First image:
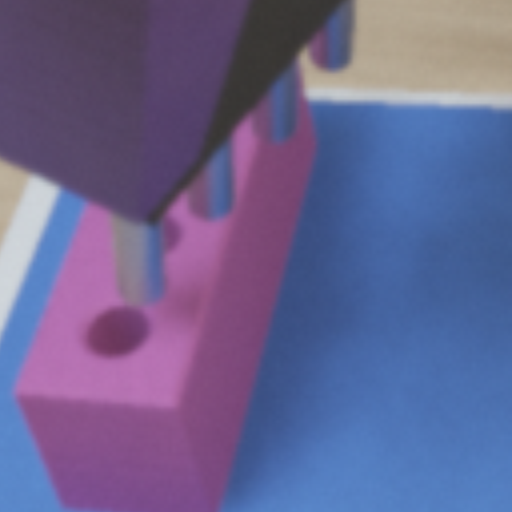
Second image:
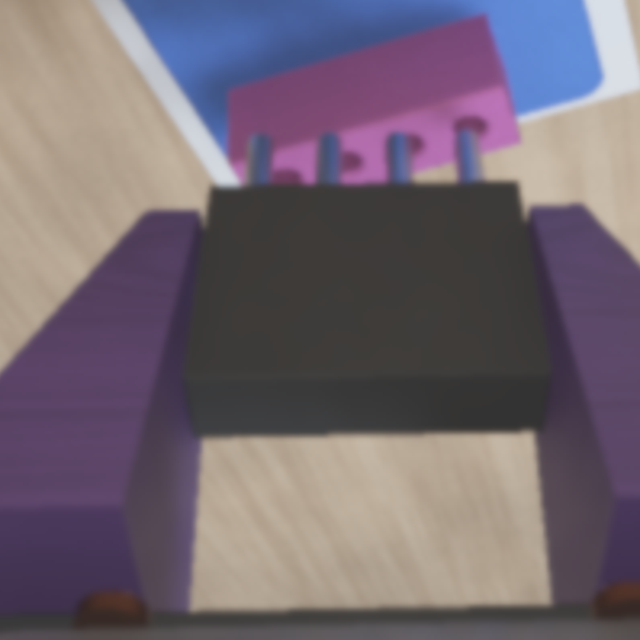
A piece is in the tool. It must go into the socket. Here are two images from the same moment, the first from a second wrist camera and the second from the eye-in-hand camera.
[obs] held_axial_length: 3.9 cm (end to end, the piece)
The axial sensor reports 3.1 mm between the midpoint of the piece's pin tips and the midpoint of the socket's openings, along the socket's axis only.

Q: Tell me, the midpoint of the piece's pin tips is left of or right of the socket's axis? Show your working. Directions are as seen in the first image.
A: Leading end at [242, 163], socket at [165, 187]
Gap along the axis ≈ 3.1 mm
Pushed straight in, it lands at [250, 195]
Its miss has a component of 80.5 px right
Scale that way ≈ 14.69 px/mm
Offset = 80.5 / 14.69 = 5.5 mm
Answer: Right
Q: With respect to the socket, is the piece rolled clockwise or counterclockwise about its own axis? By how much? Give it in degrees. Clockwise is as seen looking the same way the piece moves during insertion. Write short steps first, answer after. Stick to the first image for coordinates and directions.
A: Across its leading end, its midline runs from [222, 154] to [263, 173]
Matched to the socket, that would run from [219, 160] to [266, 167]
So it's rolled about 18° clockwise
Answer: 18° clockwise
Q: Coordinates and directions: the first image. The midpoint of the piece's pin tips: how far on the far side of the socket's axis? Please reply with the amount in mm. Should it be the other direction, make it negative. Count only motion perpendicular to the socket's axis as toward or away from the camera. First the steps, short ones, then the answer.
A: The first image: leading end at [242, 163], socket at [165, 187]
The second image: leading end at [363, 142], socket at [375, 156]
Let g be the gap along the axis, d the offset away from the first image's camera, and s the offset to the right in the first image
s ≈ 5.5 mm
In the first image it looks 0.0 mm out along the axis: 0.71 g + 0.7 d - 0.02 s = 0.0
In the second image it looks -1.2 mm across the axis (right is positive): -0.78 d - 0.63 s = -1.2
Solving: g = 3.0 mm, d = -2.9 mm
Answer: -2.9
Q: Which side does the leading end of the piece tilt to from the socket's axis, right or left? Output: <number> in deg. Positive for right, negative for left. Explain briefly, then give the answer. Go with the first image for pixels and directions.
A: Leading end at [242, 163]
10 mm back along its center line: [242, 53]
If it were straight, that would be at [216, 52]
The difference has a component of 24.7 px right
At about 16.02 px/mm, that's 24.7 / 16.02 = 1.5 mm
Its rear end leans asin(1.5 / 10) = 9° that way, so its leading end points left
Answer: -9
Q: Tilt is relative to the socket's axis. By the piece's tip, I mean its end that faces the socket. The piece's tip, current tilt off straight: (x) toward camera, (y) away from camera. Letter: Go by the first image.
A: y
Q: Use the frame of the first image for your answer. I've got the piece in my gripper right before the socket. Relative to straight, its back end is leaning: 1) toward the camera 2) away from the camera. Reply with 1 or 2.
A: 1
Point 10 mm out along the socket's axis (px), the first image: [134, 81]
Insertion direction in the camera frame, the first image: [0.16, 0.74, 0.65]
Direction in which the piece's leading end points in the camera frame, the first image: [0.00, 0.73, 0.68]
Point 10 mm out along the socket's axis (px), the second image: [382, 219]
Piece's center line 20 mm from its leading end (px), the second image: [365, 261]
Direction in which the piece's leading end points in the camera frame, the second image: [-0.02, -0.64, 0.77]
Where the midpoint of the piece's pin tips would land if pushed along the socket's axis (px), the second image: [361, 123]
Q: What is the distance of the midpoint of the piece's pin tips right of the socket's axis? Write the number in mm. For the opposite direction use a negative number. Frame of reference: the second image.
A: -1.2
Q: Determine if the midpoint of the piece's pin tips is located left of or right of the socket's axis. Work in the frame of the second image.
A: Left
